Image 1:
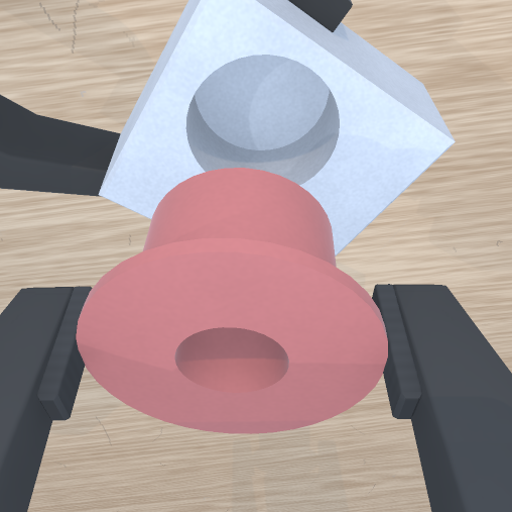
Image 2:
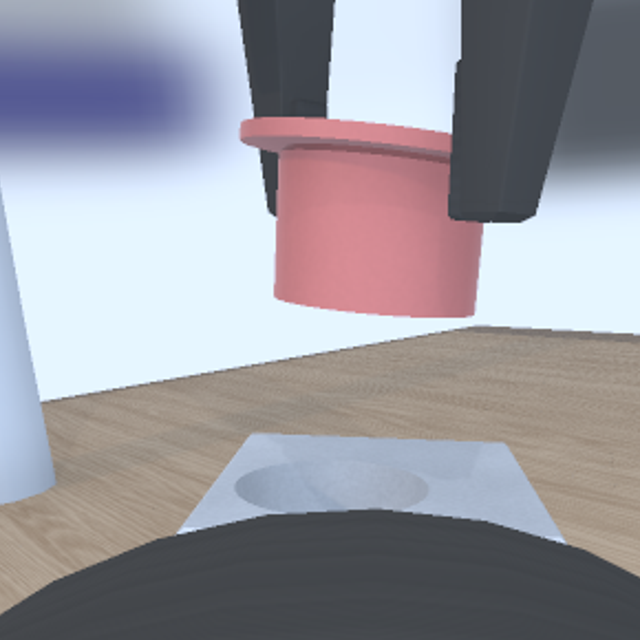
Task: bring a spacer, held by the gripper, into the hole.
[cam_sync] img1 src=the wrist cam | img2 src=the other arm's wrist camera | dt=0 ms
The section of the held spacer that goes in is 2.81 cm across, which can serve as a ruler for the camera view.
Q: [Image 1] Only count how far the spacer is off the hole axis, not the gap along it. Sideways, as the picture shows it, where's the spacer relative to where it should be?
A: Too far left

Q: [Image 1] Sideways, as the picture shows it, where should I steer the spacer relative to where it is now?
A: Further right

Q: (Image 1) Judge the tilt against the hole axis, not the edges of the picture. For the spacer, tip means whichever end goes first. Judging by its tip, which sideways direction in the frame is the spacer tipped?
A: Right

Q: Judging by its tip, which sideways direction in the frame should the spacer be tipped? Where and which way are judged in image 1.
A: Left

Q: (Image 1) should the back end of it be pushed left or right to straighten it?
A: right

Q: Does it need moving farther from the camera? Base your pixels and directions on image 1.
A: No.

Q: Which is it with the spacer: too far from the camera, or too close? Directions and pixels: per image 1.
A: Too far from the camera, 3.9 mm.

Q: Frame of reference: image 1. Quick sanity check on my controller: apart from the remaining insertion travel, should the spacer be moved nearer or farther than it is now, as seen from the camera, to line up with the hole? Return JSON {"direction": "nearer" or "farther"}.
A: {"direction": "nearer"}
